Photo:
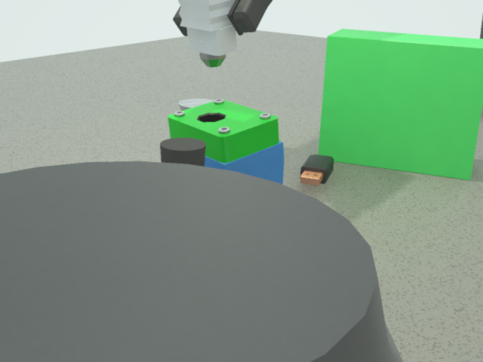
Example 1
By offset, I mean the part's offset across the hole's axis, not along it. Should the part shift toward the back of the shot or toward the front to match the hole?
Toward the back
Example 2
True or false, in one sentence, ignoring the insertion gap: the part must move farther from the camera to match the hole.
True, it must move farther from the camera.
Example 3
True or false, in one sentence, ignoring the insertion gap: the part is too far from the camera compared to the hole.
False, it is not too far from the camera.
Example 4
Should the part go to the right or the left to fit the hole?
It should go to the left.
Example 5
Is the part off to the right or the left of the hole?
It's off to the right.
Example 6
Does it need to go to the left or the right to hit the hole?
left
